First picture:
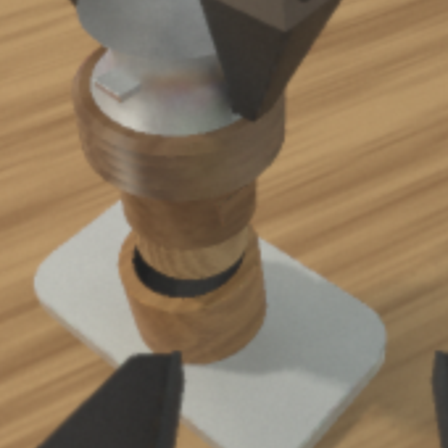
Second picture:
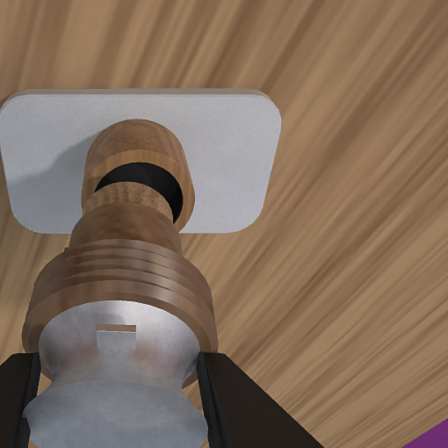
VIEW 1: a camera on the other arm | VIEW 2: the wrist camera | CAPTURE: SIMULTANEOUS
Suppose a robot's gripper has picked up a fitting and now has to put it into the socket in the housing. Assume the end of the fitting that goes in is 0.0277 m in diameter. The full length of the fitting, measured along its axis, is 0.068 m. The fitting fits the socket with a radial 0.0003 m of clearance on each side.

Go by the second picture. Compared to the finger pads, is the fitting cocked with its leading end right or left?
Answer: right
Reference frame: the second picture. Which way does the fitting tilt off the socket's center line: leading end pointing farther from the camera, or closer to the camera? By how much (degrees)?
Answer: 4° closer
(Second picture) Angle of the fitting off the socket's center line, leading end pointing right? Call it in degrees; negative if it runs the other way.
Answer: +3
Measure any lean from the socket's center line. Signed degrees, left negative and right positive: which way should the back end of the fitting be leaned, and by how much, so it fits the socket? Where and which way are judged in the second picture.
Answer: +3°
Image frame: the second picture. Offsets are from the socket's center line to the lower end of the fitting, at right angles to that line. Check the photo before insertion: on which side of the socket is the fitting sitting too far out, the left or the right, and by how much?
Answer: The left, 3 mm
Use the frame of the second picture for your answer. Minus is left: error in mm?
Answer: -3 mm
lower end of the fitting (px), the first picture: [193, 237]
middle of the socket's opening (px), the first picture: [188, 252]
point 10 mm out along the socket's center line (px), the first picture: [183, 227]
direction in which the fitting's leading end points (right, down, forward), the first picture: [-0.05, 0.70, 0.71]
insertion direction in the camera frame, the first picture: [0.03, 0.69, 0.72]
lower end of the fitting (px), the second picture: [127, 218]
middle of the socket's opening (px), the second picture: [138, 203]
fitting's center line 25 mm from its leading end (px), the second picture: [123, 275]
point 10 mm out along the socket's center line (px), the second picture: [139, 220]
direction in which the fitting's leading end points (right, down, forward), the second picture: [0.05, -0.68, 0.73]
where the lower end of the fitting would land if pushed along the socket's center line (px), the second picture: [127, 203]
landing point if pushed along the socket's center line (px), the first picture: [198, 258]
